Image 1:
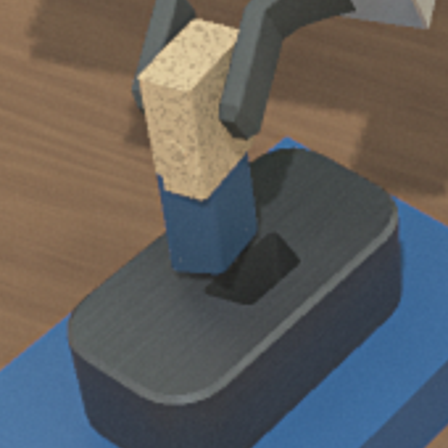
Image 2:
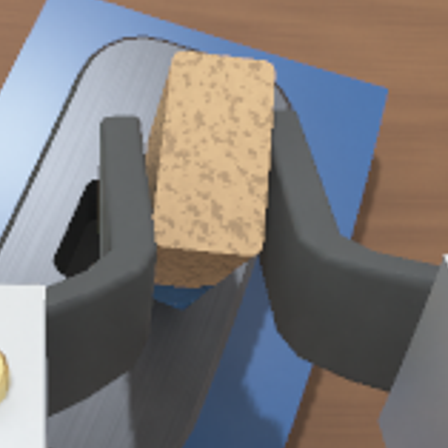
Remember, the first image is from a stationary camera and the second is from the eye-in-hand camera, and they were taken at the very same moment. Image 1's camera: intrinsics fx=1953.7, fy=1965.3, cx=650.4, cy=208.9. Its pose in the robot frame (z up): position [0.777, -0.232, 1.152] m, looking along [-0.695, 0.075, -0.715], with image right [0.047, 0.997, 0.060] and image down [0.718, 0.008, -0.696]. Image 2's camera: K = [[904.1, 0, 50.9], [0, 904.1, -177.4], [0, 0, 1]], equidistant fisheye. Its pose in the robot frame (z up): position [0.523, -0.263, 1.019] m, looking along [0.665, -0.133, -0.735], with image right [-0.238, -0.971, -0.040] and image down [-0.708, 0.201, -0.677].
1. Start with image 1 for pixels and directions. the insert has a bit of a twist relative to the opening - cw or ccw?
ccw
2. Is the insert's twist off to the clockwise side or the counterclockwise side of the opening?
counterclockwise
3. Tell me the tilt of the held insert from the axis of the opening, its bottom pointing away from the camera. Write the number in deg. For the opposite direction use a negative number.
-6
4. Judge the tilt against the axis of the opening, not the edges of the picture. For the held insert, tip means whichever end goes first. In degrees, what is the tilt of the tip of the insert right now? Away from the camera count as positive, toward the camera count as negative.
-6°
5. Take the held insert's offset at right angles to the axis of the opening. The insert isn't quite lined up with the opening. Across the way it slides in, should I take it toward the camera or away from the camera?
toward
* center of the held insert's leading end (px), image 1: (219, 246)
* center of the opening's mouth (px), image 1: (256, 271)
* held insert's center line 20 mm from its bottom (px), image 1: (205, 151)
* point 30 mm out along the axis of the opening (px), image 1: (240, 141)
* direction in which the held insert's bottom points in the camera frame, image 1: [-0.03, 0.76, 0.64]
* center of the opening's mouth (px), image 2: (102, 233)
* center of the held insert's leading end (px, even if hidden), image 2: (161, 240)
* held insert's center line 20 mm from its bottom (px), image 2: (184, 203)
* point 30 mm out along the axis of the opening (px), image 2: (105, 144)
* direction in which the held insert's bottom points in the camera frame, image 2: [-0.01, 0.61, 0.79]
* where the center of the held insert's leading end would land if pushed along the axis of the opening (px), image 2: (159, 245)
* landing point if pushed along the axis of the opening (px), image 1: (220, 256)
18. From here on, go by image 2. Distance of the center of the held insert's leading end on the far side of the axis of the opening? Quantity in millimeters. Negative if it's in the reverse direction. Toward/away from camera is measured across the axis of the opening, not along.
-0.7
